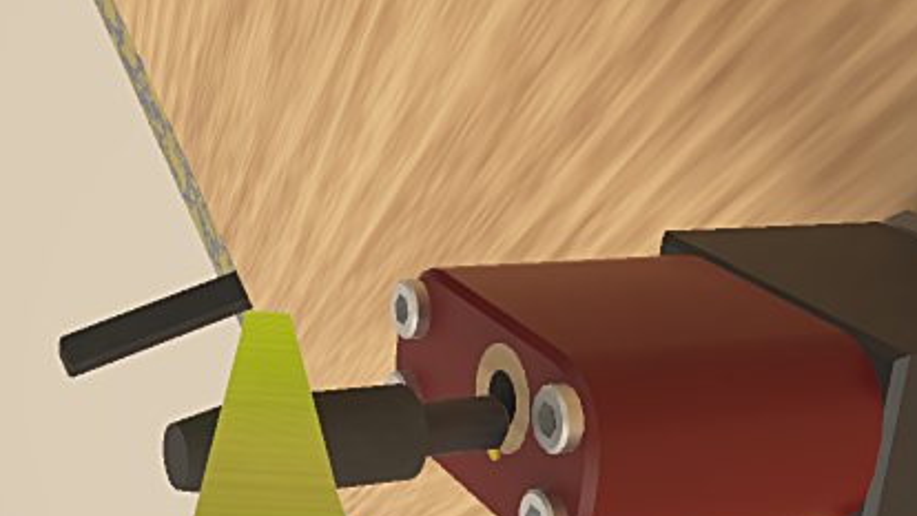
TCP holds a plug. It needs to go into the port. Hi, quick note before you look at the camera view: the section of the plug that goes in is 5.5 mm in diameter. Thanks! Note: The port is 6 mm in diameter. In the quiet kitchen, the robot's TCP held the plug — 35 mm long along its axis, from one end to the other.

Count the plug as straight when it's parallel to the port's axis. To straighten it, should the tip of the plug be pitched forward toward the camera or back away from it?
The tip should be pitched forward toward the camera.
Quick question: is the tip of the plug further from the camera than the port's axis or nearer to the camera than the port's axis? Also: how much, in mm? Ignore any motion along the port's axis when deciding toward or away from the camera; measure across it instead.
nearer, 4.1 mm
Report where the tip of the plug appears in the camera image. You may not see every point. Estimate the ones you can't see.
[499, 421]
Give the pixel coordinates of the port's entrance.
[502, 398]
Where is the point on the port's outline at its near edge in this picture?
[516, 397]
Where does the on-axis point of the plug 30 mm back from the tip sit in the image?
[222, 451]
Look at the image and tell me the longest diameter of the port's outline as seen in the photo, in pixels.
58 px
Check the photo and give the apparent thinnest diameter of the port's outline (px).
28 px
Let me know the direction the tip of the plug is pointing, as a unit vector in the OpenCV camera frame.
[0.87, -0.09, 0.49]
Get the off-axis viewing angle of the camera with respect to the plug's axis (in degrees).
58°
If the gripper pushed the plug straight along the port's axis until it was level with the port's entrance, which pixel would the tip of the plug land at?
[523, 418]
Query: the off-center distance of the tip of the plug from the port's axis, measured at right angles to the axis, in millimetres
4.6 mm
